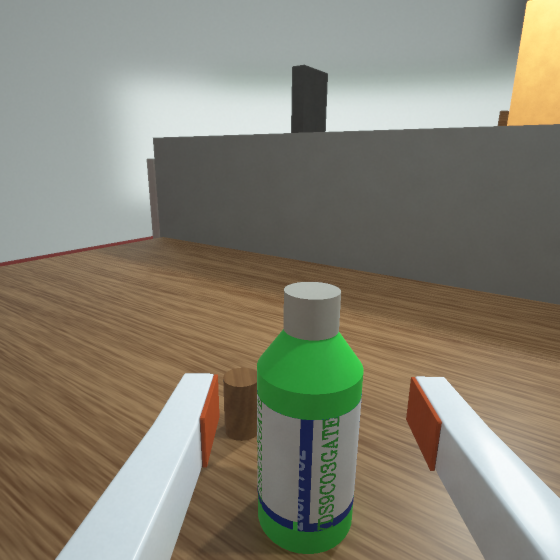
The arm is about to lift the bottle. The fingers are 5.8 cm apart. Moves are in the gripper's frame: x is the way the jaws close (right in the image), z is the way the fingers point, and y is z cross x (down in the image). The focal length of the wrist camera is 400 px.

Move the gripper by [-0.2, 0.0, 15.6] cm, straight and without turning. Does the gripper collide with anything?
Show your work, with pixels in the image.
Path of the gripper's tip: [313, 397] to [294, 266]
Height above the table: 12.8 cm to 12.8 cm
Nothing is in the way.
Answer: No.

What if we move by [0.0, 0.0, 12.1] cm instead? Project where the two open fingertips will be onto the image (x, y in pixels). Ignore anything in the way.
[250, 281] and [347, 282]

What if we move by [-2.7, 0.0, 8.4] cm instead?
[191, 301] and [305, 302]

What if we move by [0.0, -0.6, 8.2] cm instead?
[243, 292] and [360, 294]

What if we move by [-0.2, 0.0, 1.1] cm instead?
[218, 377] and [393, 379]
